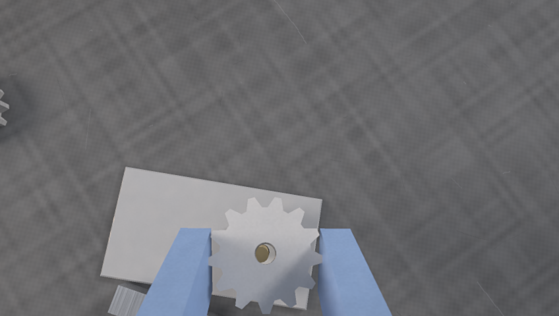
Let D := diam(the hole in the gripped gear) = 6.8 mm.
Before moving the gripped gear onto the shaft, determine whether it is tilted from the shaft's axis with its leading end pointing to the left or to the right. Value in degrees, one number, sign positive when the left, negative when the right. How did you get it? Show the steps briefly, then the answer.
Leading end at [265, 254]
10 mm back along its center line: [265, 253]
If it were straight, that would be at [265, 255]
The difference has a component of 0.0 px to the left
At about 3.07 px/mm, that's 0.0 / 3.07 = 0.0 mm
Its tail end leans asin(0.0 / 10) = 0° that way
So: 0
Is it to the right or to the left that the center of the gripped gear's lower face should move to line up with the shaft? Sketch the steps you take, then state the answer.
Leading end at [265, 254], shaft at [261, 254]
Gap along the axis ≈ 12.8 mm
Pushed straight on, it lands at [265, 252]
Its miss has a component of 4.4 px to the right
Scale that way ≈ 2.65 px/mm
Offset = 4.4 / 2.65 = 1.7 mm
So: left
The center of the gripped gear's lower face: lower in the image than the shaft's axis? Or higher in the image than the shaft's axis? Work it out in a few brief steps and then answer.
Leading end at [265, 254], shaft at [261, 254]
Gap along the axis ≈ 12.8 mm
Pushed straight on, it lands at [265, 252]
Its miss has a component of 1.9 px toward the top of the picture
Scale that way ≈ 2.7 px/mm
Offset = 1.9 / 2.7 = 0.7 mm
So: higher
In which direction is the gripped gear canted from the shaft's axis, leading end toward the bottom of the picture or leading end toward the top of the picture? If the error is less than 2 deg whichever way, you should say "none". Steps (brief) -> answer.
Leading end at [265, 254]
10 mm back along its center line: [265, 253]
If it were straight, that would be at [265, 255]
The difference has a component of 1.8 px toward the top of the picture
At about 3.13 px/mm, that's 1.8 / 3.13 = 0.6 mm
Its tail end leans asin(0.6 / 10) = 3° that way, so its leading end points toward the bottom of the picture
So: down
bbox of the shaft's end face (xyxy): [253, 246, 268, 262]
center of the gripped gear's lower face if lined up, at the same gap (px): [260, 256]
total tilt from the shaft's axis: 3 deg
